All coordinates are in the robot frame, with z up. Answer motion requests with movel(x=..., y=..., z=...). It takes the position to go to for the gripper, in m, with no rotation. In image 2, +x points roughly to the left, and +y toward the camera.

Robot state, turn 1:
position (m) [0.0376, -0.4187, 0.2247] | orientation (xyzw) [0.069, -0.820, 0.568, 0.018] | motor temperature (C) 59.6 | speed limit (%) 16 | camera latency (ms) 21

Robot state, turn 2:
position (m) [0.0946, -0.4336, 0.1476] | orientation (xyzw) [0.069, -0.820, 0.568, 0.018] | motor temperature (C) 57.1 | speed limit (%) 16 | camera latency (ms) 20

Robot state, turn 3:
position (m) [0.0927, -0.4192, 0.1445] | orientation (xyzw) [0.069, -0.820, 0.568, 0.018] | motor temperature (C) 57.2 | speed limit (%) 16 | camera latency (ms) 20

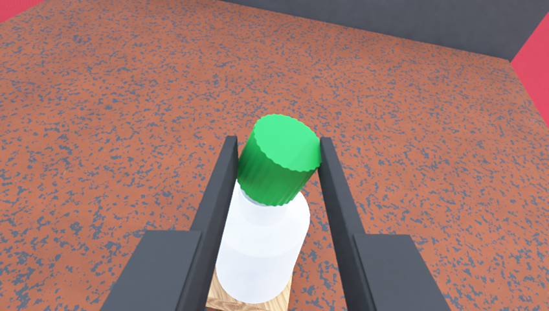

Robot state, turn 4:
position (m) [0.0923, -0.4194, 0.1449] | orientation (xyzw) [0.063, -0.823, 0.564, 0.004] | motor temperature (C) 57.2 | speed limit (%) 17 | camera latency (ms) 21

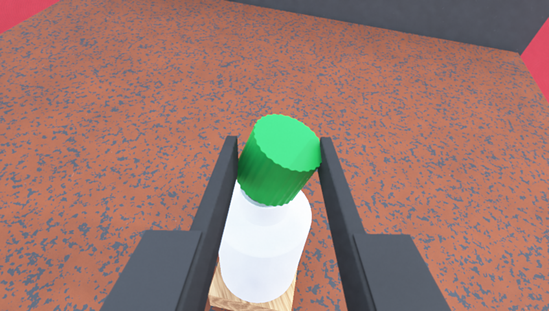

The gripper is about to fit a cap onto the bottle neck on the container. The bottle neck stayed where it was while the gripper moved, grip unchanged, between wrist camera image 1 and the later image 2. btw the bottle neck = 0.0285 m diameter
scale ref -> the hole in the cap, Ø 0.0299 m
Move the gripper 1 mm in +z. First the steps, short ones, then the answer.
Now at [0.0923, -0.4194, 0.1449]
Move by [0.0000, 0.0000, 0.0010]
x: 0.0923 + 0.0000 = 0.0923
y: -0.4194 + 0.0000 = -0.4194
z: 0.1449 + 0.0010 = 0.1459
So: movel(x=0.0923, y=-0.4194, z=0.1459)
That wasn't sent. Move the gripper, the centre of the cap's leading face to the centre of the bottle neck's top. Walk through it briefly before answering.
Now at [0.0923, -0.4194, 0.1449]
Move by [0.0003, 0.0000, -0.0070]
x: 0.0923 + 0.0003 = 0.0926
y: -0.4194 + 0.0000 = -0.4194
z: 0.1449 - 0.0070 = 0.1379
So: movel(x=0.0926, y=-0.4194, z=0.1379)
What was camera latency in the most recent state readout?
21 ms
